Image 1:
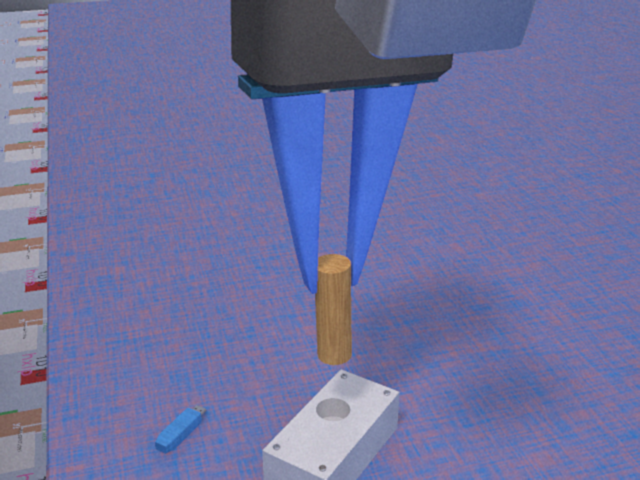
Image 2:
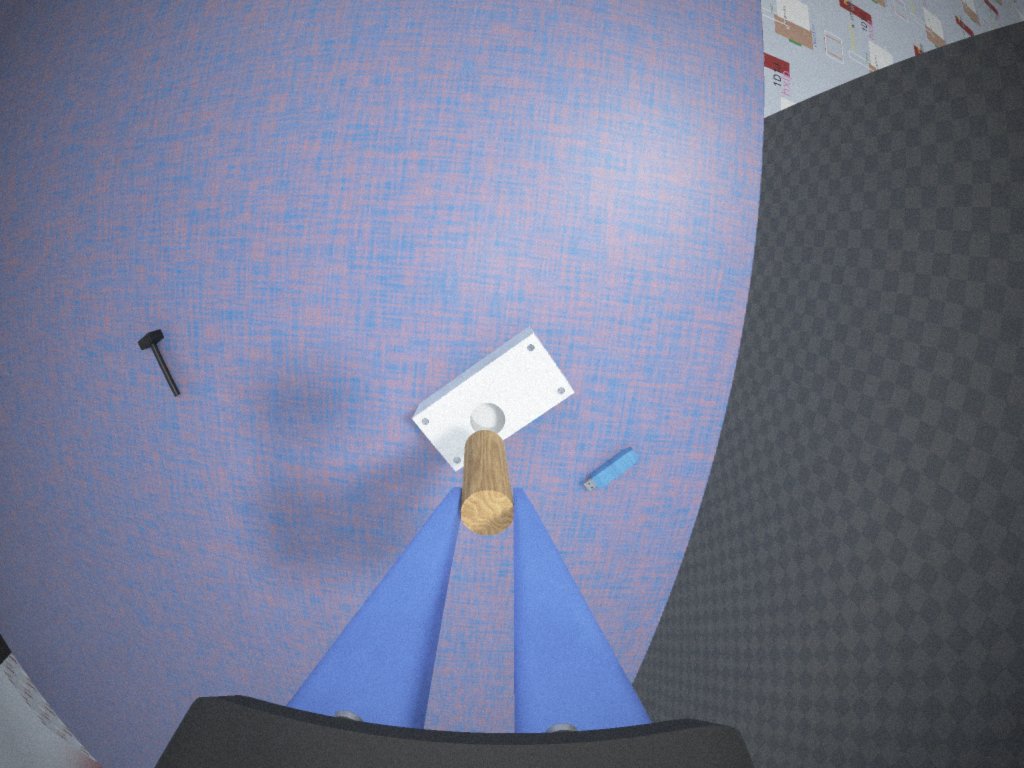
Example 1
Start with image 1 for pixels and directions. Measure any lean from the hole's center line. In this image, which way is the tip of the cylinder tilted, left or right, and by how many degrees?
Right, 1.7 degrees
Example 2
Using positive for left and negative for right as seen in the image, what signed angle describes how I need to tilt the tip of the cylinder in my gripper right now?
1.7°
